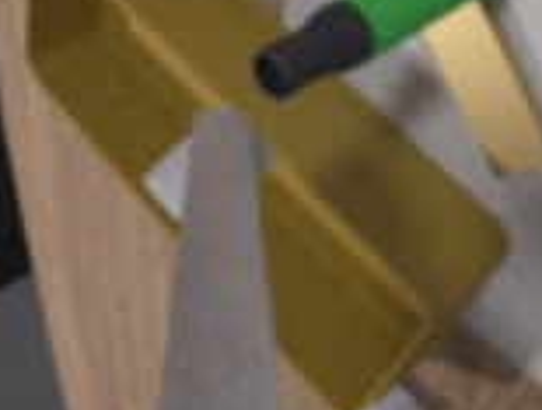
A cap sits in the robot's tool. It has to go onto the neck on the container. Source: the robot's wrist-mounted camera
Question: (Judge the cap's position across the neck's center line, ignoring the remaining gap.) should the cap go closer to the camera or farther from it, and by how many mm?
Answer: closer to the camera, 4.8 mm
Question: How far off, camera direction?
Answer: 4.8 mm too far from the camera.
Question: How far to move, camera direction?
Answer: 4.8 mm toward the camera.
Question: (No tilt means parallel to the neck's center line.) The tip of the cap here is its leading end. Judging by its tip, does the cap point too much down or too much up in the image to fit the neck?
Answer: up
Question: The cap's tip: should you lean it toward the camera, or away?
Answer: away
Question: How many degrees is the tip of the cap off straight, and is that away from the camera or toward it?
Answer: 15°, toward the camera
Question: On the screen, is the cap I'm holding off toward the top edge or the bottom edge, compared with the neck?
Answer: bottom
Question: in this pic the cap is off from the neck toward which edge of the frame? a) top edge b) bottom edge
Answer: b
